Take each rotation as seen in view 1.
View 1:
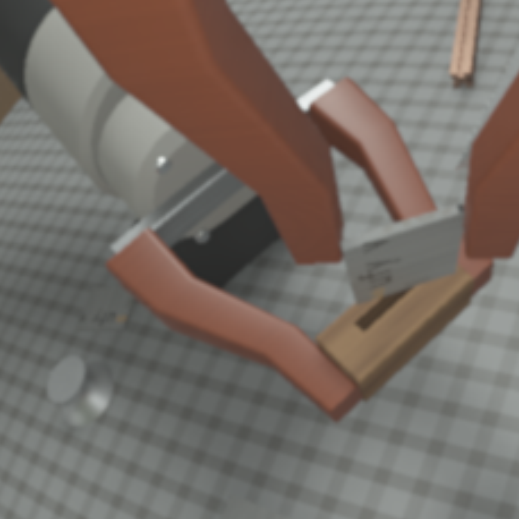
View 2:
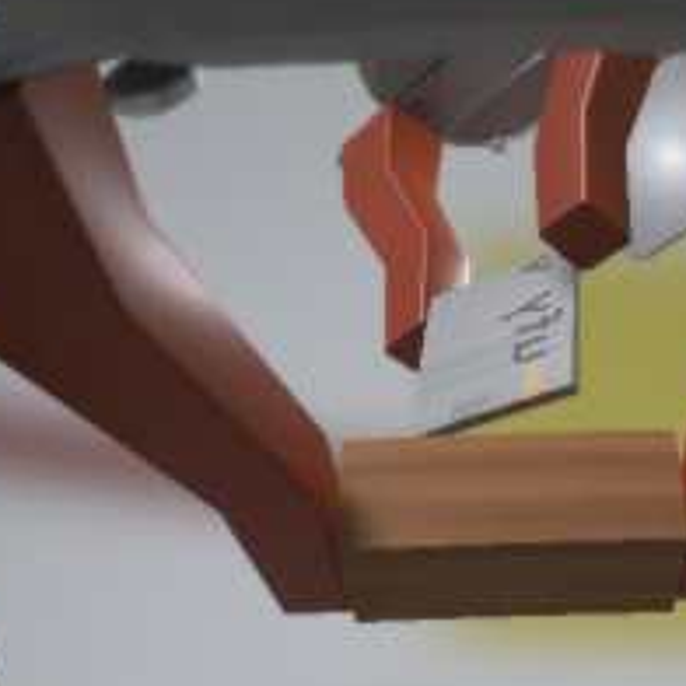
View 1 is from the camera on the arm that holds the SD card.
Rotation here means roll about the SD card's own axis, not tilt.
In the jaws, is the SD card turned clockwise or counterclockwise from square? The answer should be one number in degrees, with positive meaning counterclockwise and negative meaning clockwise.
17
